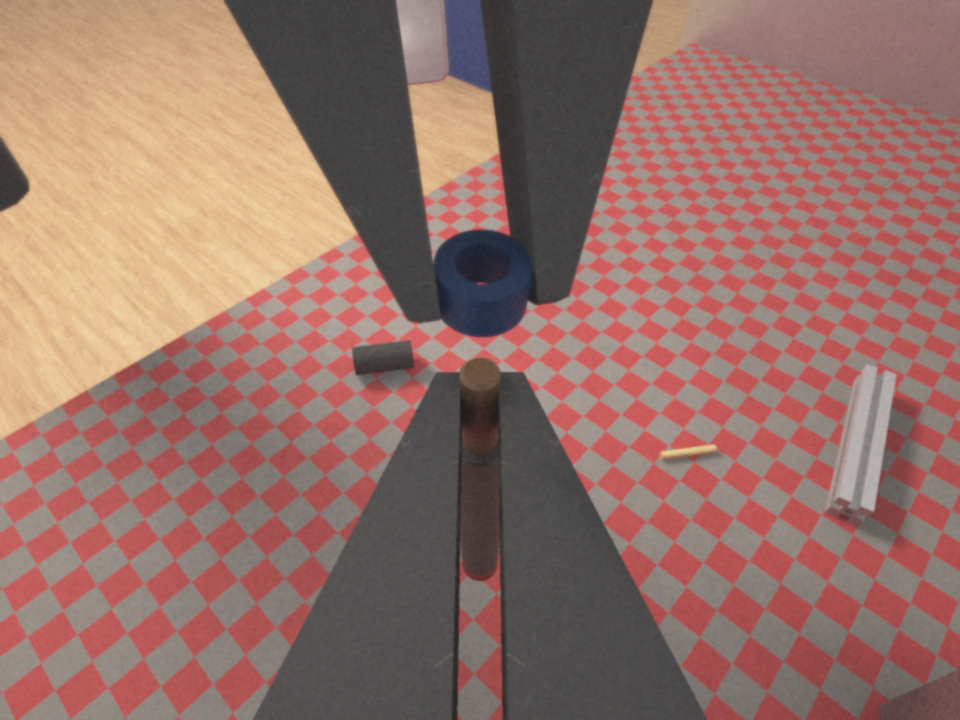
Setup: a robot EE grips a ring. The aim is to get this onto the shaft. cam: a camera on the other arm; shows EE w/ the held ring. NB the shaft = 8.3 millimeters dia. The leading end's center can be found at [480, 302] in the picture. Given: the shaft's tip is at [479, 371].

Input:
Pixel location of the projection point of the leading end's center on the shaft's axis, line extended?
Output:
[479, 296]
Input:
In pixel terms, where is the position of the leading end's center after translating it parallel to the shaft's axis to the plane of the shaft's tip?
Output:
[480, 376]
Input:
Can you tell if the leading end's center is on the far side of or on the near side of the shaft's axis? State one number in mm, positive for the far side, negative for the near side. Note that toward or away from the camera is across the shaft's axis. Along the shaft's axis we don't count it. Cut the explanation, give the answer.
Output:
-1.3
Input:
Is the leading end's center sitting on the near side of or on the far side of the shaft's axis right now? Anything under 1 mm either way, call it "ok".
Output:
near side
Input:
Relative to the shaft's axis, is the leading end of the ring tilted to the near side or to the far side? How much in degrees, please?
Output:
0°
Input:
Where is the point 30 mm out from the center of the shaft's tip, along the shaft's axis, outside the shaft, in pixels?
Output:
[479, 265]
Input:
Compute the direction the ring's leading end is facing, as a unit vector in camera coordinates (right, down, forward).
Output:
[-0.04, 0.58, 0.81]
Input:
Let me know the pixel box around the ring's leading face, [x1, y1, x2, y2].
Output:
[434, 269, 526, 338]
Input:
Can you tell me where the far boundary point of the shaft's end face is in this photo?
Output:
[480, 357]
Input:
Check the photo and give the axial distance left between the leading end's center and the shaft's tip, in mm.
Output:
22.6 mm
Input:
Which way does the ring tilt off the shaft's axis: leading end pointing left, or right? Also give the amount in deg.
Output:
left, 2°
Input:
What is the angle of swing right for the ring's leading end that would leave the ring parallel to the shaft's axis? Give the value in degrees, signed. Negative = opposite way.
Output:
2
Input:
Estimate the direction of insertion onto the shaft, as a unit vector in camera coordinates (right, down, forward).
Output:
[0.00, 0.57, 0.82]
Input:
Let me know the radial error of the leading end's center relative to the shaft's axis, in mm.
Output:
1.3 mm
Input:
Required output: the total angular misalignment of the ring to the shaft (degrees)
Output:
2°
